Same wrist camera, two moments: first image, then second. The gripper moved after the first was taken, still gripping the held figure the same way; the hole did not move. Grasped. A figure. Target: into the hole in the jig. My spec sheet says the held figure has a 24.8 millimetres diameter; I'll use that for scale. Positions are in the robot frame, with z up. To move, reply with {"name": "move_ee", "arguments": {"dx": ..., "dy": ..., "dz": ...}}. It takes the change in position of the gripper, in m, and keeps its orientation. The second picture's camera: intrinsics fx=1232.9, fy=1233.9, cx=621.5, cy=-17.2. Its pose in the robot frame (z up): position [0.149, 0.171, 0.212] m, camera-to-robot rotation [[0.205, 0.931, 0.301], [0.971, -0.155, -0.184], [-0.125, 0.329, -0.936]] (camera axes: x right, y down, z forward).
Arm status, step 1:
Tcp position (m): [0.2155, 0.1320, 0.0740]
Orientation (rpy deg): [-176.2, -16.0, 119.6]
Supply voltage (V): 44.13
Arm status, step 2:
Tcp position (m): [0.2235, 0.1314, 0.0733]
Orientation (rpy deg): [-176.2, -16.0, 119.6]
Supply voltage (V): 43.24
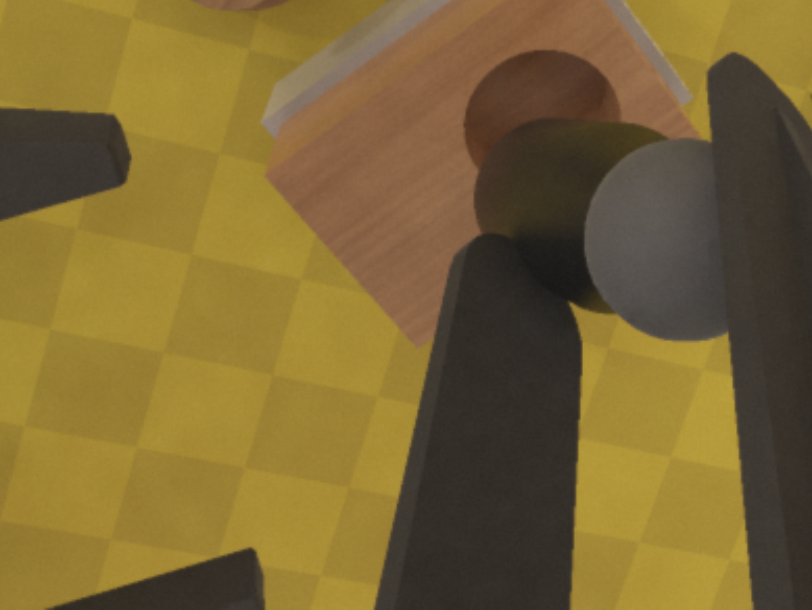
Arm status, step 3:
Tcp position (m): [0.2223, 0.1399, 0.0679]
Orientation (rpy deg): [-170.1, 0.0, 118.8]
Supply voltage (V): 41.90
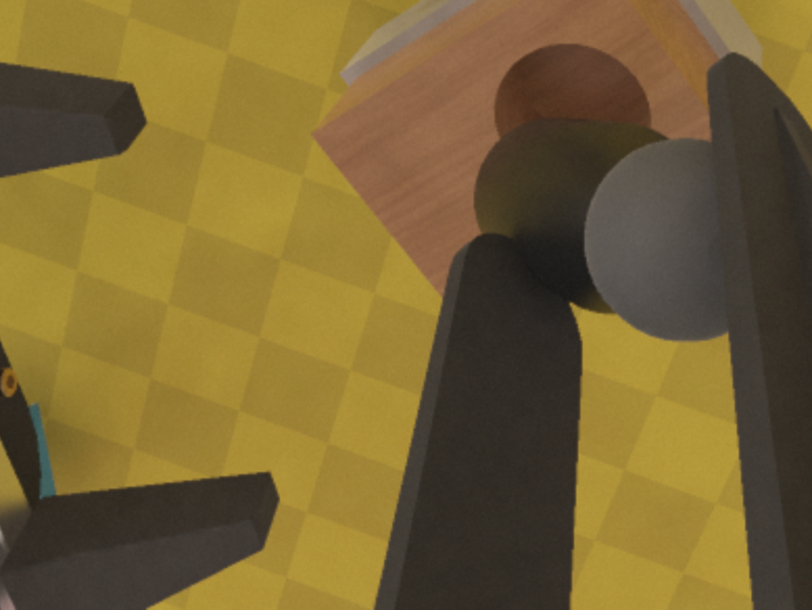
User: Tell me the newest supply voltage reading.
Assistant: 41.90 V

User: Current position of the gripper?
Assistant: [0.2223, 0.1399, 0.0679]

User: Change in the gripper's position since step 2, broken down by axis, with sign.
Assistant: [-0.0012, 0.0085, -0.0054]
